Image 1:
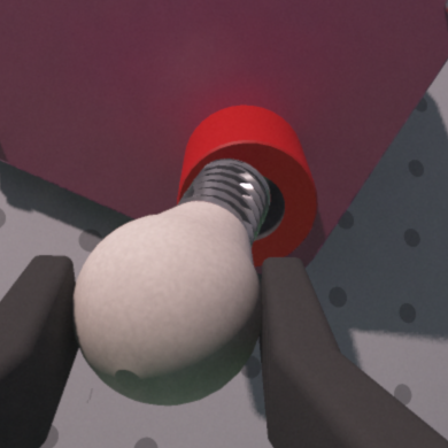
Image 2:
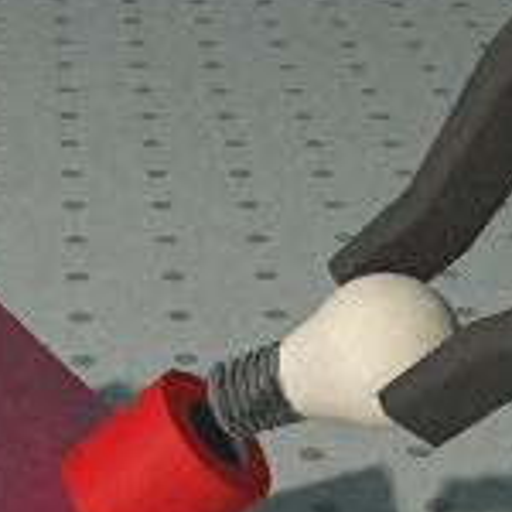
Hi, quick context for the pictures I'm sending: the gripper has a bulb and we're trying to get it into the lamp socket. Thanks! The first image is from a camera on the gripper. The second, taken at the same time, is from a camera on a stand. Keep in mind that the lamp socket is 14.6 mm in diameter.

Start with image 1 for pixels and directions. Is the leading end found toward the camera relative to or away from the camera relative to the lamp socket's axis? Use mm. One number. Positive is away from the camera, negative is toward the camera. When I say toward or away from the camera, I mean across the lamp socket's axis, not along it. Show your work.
Image 1: leading end at [233, 191], lamp socket at [247, 208]
Image 2: leading end at [227, 400], lamp socket at [217, 432]
Let g be the gap along the axis, d the offset away from image 1's camera, and s the offset to the right in image 1
s ≈ -2.3 mm
In image 1 it looks -3.1 mm out along the axis: 0.44 g + 0.9 d + 0.02 s = -3.1
In image 2 it looks 4.6 mm out along the axis: 0.92 g + 0.29 d + 0.26 s = 4.6
Solving: g = 7.9 mm, d = -7.3 mm
=> -7.3
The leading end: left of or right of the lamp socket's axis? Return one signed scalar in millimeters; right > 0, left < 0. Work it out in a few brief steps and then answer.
Leading end at [233, 191], lamp socket at [247, 208]
Gap along the axis ≈ 8.0 mm
Pushed straight in, it lands at [233, 174]
Its miss has a component of 12.1 px left
Scale that way ≈ 5.25 px/mm
Offset = 12.1 / 5.25 = 2.3 mm
=> -2.3
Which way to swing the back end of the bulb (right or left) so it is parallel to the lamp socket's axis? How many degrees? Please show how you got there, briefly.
Leading end at [233, 191]
30 mm back along its center line: [168, 308]
If it were straight, that would be at [237, 286]
The difference has a component of 71.8 px left
At about 7.52 px/mm, that's 71.8 / 7.52 = 9.5 mm
Its back end leans asin(9.5 / 30) = 18° that way, so its leading end points right
=> 18° right
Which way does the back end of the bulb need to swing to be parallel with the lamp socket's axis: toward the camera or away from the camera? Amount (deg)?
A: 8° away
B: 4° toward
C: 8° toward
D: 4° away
C
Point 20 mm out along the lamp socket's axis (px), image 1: [251, 261]
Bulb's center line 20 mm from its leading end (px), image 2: [332, 368]
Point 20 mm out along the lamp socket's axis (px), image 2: [303, 364]
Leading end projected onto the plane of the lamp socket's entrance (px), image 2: [193, 428]
